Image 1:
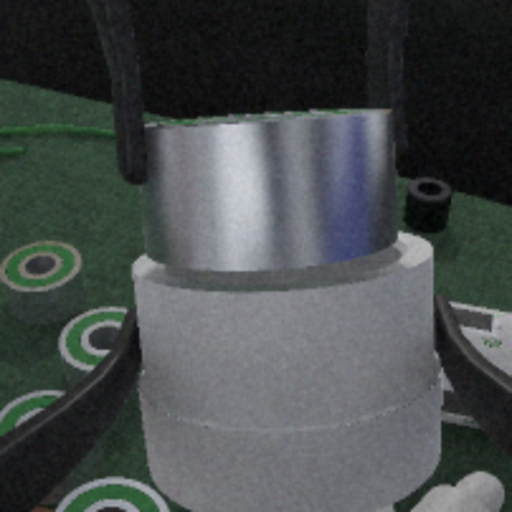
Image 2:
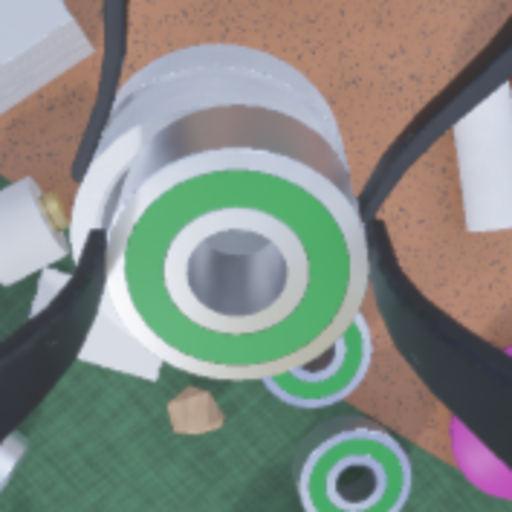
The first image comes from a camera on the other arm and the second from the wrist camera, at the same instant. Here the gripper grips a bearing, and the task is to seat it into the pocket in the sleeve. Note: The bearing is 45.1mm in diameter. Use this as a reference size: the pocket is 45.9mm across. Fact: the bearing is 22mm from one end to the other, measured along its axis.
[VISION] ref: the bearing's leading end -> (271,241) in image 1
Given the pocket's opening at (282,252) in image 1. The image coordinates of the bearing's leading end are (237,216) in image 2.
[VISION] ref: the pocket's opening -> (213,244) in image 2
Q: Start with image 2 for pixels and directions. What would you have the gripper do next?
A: Shift the bearing 4.6 mm to the left and 8.6 mm further from the camera. Then slide it straight in.
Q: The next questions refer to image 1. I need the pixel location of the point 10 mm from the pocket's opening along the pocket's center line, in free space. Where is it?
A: (279,201)
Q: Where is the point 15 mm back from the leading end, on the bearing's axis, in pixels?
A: (266,157)
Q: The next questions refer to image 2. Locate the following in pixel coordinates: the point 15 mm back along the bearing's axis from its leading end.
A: (237,253)
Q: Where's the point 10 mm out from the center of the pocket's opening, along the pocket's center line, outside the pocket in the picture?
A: (211,268)
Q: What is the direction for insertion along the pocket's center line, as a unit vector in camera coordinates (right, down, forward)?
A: [0.02, -0.36, 0.93]
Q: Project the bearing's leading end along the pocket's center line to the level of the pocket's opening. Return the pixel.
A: (238,206)
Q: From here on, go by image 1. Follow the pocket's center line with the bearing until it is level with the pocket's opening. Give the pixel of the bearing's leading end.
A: (273,264)
